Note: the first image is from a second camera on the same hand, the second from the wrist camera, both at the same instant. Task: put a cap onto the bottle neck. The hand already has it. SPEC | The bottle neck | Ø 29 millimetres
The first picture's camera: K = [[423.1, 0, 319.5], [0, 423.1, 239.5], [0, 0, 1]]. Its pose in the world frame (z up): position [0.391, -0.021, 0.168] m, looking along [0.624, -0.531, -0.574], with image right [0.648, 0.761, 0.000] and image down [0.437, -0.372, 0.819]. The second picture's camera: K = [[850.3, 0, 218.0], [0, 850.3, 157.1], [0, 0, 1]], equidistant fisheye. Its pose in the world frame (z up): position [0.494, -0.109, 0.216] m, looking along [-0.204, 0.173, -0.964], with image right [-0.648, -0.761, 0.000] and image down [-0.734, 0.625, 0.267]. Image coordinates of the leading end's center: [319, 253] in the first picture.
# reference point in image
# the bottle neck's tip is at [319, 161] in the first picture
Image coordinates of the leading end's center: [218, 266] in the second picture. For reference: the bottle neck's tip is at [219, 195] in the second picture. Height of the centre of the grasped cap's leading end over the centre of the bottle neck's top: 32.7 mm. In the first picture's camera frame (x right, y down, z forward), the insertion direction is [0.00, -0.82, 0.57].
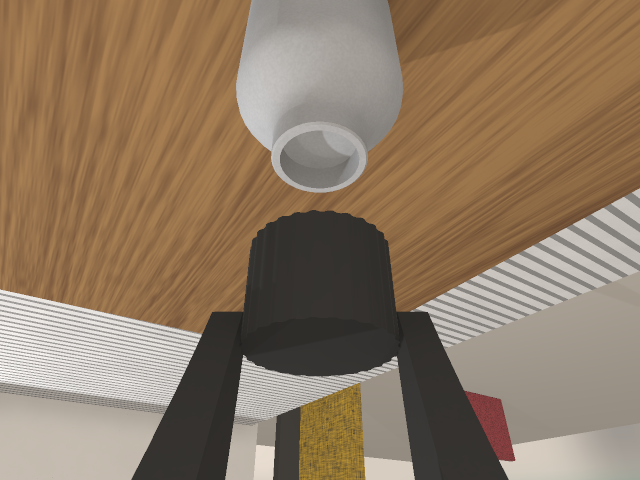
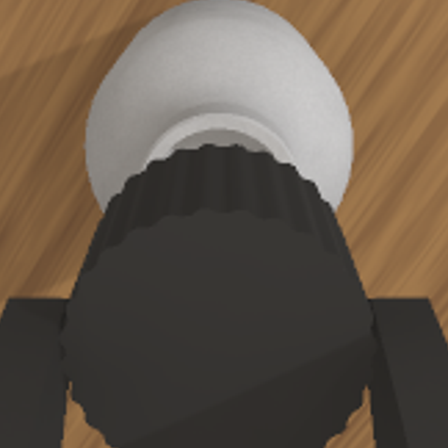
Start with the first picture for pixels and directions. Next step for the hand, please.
It's lined up and straight, so guide it straight on.
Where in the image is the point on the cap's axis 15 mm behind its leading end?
[319, 306]
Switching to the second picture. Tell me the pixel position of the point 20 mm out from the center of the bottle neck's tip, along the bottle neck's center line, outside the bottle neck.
[219, 235]
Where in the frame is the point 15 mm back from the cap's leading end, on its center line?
[218, 315]
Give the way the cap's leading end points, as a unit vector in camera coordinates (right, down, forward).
[0.00, -0.27, 0.96]
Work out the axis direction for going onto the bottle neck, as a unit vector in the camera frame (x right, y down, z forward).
[0.00, -0.27, 0.96]
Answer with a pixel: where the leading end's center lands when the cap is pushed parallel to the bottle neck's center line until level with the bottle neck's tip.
[218, 193]
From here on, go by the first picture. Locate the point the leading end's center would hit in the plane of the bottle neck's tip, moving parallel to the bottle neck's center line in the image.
[319, 162]
